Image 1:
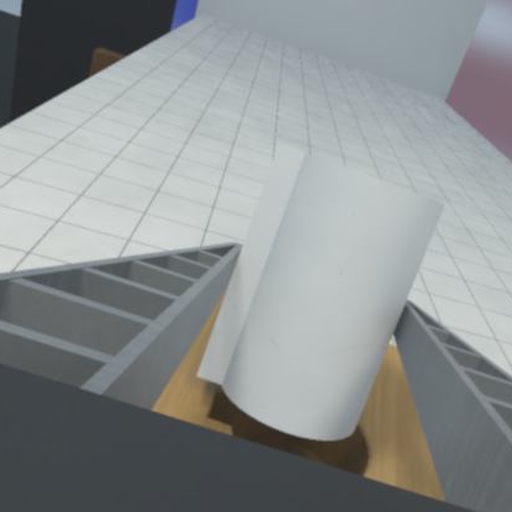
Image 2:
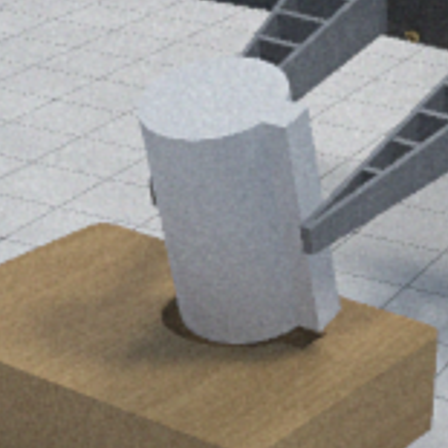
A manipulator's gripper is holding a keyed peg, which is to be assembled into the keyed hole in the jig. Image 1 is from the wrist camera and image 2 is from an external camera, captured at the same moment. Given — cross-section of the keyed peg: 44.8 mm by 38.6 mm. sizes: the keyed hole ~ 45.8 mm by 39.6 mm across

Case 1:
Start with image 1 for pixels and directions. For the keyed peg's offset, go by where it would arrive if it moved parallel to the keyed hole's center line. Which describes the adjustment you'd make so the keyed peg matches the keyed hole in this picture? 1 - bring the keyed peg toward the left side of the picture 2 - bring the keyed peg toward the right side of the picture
2

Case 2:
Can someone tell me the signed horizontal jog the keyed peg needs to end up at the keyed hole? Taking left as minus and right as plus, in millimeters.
+6.8 mm

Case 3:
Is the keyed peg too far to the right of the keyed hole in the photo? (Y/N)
N

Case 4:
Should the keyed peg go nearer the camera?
Yes

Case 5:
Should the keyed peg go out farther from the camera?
No

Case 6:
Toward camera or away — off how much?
1.1 mm away from the camera.

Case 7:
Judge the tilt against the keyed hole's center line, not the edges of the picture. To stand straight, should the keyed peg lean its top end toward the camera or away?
toward

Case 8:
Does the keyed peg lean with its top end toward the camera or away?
away
